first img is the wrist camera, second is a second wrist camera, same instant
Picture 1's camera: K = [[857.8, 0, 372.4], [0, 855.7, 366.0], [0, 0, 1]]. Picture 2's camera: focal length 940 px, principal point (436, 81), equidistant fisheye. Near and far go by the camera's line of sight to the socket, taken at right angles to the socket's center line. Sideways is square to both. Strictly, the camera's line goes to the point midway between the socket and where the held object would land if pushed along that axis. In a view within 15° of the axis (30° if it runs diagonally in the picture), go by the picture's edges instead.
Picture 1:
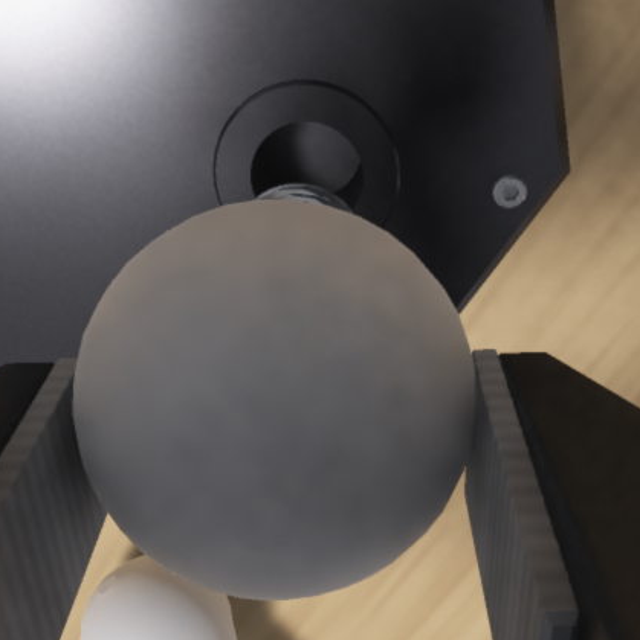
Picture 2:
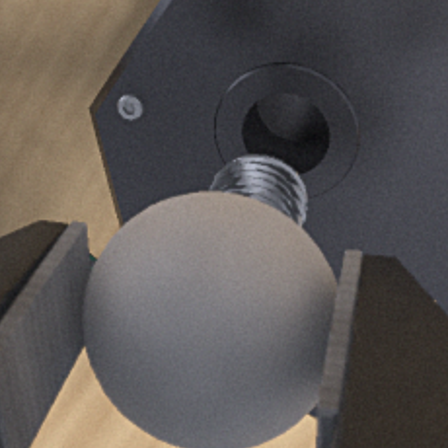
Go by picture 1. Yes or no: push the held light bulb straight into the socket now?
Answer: Yes. It's lined up and straight, so slide it straight in.
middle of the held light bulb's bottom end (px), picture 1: (299, 243)
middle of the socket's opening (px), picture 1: (306, 178)
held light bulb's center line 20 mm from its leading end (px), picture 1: (288, 329)
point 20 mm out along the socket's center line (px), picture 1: (299, 234)
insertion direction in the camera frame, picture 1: [-0.03, -0.50, 0.87]
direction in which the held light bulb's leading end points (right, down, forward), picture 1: [-0.03, -0.49, 0.87]
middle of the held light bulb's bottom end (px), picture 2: (260, 196)
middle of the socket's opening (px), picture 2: (285, 135)
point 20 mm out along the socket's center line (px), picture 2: (264, 190)
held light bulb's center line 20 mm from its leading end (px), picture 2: (232, 270)
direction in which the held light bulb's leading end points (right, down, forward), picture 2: [0.01, -0.34, 0.94]
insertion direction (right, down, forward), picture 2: [0.01, -0.34, 0.94]
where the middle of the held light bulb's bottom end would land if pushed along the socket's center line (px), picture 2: (284, 134)
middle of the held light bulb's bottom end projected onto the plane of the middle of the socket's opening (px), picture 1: (308, 179)
